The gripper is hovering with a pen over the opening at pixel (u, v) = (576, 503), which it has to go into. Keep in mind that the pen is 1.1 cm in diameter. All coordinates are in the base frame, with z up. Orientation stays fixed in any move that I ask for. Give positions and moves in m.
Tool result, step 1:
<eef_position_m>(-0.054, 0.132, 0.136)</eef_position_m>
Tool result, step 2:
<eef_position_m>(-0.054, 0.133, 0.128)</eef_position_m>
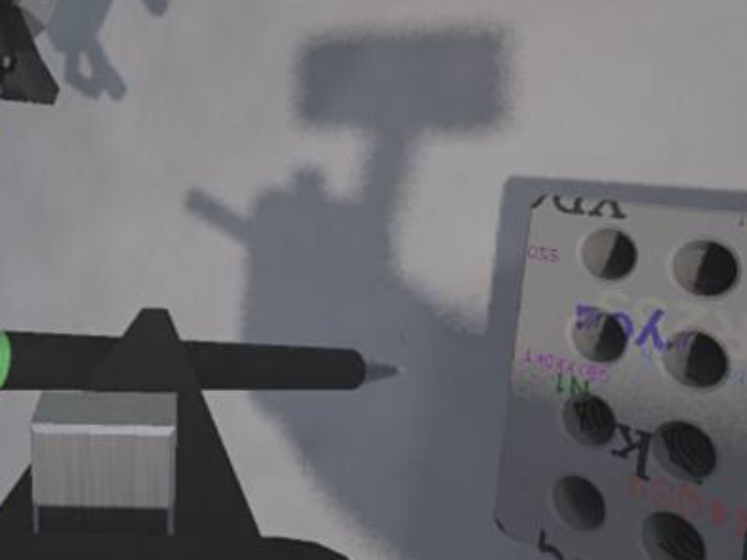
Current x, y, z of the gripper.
(-0.054, 0.133, 0.128)
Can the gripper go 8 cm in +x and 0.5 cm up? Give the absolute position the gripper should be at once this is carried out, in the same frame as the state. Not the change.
(0.026, 0.133, 0.133)
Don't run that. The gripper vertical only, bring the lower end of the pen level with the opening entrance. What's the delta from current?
(0.000, 0.000, 0.000)
